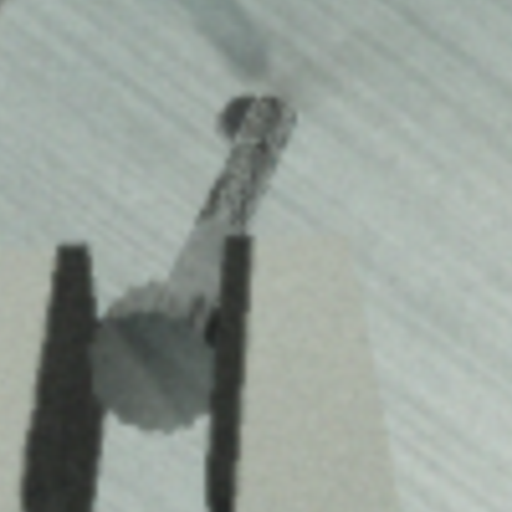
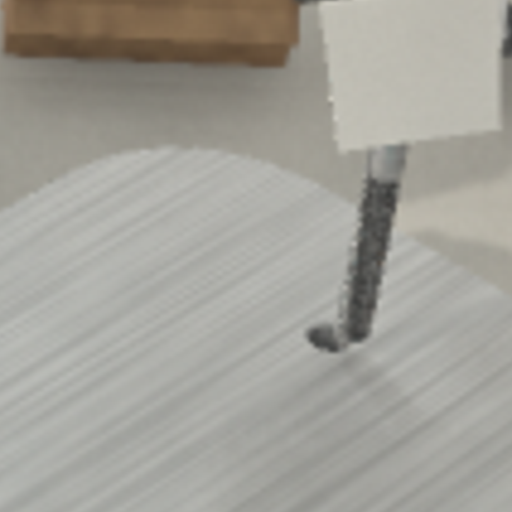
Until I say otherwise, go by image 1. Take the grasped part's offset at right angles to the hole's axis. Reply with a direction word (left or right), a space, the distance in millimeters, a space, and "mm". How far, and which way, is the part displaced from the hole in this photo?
right 2 mm
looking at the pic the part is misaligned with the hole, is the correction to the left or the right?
to the left
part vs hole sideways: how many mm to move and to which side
2 mm, left
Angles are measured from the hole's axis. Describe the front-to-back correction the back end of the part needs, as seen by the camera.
Leaning toward the camera
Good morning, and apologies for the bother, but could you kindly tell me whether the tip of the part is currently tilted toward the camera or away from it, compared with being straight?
Toward
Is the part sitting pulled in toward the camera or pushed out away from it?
Pulled in toward the camera, 2 mm.
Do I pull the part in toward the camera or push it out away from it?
Push it out away from the camera, 2 mm.
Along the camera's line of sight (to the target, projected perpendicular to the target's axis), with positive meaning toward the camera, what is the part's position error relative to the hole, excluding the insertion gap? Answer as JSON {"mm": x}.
{"mm": 2}
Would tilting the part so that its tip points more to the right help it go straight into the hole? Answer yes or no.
no
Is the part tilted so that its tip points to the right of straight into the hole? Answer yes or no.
yes
